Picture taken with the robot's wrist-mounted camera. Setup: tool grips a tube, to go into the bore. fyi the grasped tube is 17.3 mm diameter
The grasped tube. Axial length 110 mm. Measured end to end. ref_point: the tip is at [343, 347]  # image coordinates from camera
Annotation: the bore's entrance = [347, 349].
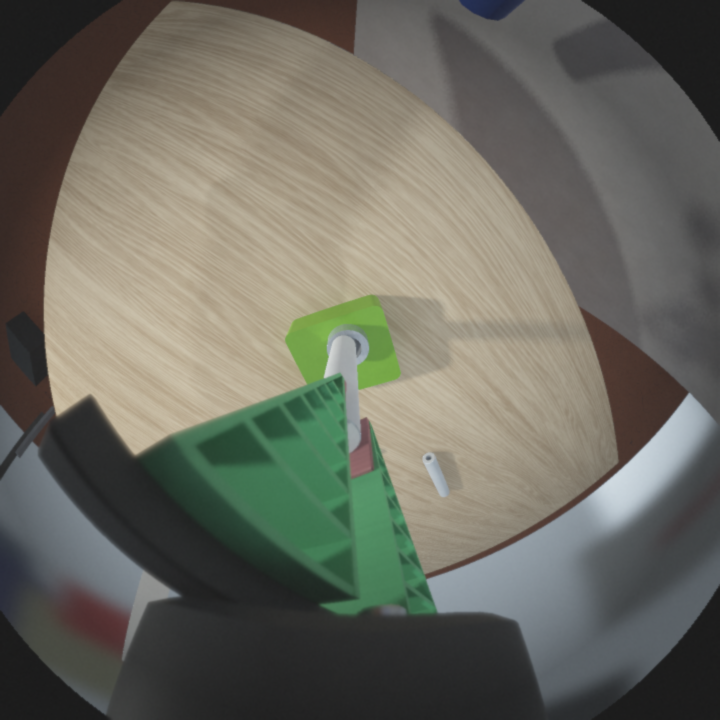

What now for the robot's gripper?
Tilt the tube's rear end 12° to the far side, pivoting on its tip. Move the tube 3.0 mm right and 4.1 mm to the far side. Then push it straight in.
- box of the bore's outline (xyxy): [334, 336, 361, 360]
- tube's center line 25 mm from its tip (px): [342, 358]
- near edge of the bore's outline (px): [347, 336]
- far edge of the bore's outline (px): [347, 360]
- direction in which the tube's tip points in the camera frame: [0.00, -0.34, 0.94]
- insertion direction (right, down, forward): [-0.02, -0.53, 0.85]
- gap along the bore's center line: 4.2 mm
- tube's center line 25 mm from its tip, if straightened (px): [343, 365]
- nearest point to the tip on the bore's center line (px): [348, 351]
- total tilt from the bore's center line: 12°
